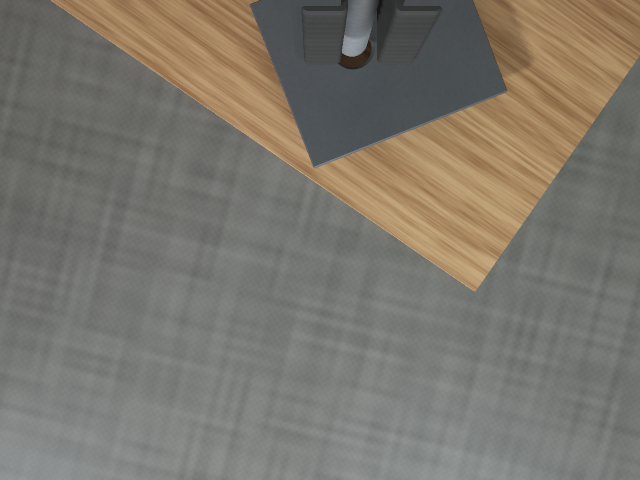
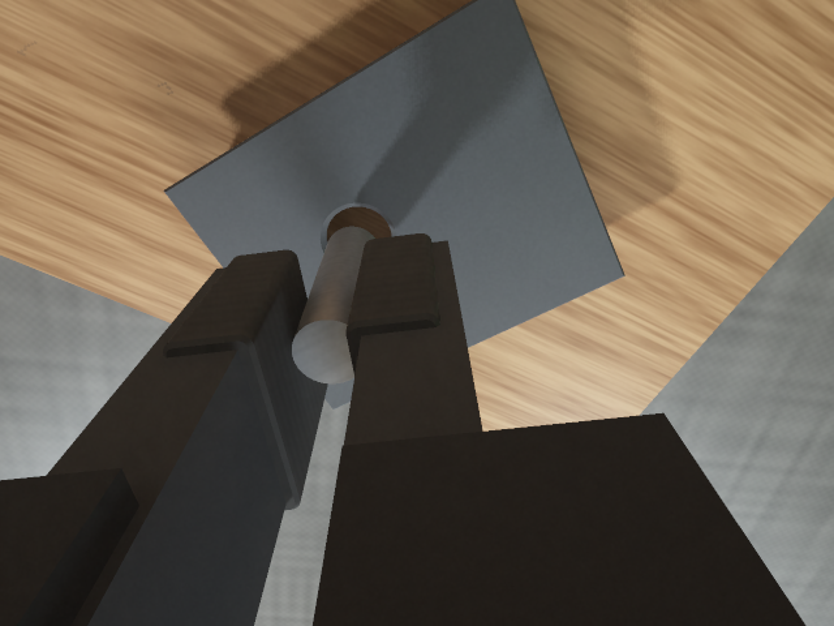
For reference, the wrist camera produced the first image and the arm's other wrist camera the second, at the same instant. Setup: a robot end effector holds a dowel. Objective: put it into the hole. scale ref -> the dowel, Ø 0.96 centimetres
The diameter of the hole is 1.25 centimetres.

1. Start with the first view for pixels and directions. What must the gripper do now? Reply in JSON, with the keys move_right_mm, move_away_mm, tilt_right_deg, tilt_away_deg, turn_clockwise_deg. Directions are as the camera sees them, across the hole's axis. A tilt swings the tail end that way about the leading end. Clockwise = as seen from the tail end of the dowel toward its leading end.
{"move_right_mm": 0.6, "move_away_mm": 0.4, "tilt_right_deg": 0, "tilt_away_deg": 0, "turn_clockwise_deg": 0}
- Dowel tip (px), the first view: [352, 41]
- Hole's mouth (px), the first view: [352, 46]
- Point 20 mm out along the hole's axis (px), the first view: [359, 15]
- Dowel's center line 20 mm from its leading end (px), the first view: [358, 7]
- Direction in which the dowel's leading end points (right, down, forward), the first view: [0.00, -0.03, 1.00]
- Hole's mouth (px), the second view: [358, 240]
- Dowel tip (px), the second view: [353, 251]
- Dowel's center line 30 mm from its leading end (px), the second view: [333, 336]
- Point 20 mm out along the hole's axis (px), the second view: [348, 286]
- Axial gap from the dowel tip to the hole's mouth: 5 mm
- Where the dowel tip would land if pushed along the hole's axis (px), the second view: [355, 242]
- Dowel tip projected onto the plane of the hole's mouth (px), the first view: [350, 47]
